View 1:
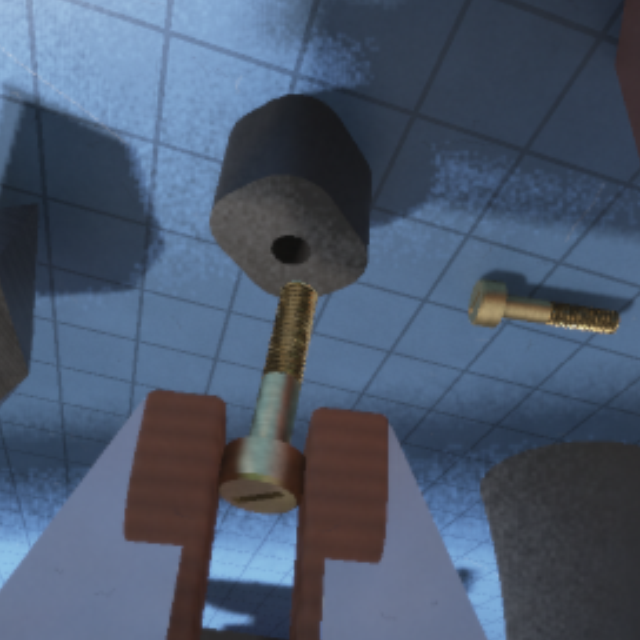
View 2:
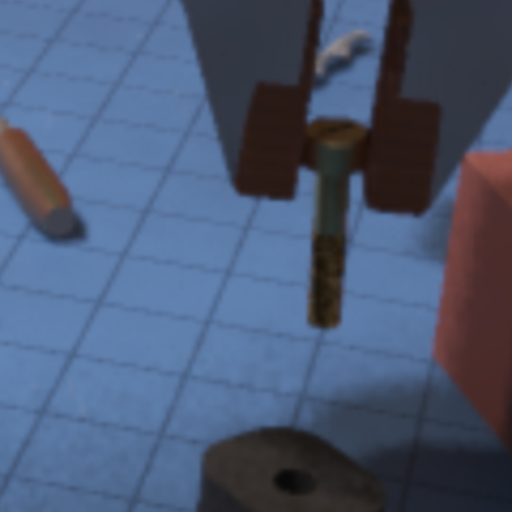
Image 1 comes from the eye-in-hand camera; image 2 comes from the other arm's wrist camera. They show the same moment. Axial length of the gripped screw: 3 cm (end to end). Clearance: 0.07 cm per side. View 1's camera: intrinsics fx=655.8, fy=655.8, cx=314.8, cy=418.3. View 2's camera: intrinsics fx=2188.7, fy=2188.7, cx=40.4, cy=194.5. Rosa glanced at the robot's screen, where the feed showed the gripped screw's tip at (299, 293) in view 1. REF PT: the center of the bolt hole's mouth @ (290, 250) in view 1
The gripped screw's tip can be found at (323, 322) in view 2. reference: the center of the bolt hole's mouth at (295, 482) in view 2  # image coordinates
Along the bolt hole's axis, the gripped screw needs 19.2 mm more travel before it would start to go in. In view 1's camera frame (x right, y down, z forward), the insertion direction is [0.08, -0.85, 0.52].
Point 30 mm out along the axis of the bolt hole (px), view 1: (268, 407)
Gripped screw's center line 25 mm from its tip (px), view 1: (265, 460)
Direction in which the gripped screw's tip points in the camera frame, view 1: [0.14, -0.84, 0.52]
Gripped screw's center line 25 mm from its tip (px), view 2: (334, 159)
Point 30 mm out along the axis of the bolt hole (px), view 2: (319, 292)
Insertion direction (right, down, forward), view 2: [-0.06, 0.90, 0.43]
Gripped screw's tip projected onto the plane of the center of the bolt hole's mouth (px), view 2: (308, 439)
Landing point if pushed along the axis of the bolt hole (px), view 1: (312, 194)

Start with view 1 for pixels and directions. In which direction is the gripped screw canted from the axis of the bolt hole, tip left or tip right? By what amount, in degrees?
Right, 3°

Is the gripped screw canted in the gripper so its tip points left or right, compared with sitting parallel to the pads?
Right

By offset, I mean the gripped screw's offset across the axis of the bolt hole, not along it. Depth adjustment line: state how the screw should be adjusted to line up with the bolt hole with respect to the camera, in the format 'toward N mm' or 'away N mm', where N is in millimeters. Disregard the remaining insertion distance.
away 11.7 mm

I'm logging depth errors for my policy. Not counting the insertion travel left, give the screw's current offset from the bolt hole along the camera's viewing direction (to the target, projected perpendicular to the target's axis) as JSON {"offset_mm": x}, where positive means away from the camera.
{"offset_mm": -11.7}

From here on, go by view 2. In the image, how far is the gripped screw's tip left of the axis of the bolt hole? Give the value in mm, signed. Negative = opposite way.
-1.1

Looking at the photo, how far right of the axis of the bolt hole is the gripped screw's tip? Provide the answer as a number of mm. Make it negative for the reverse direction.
1.1
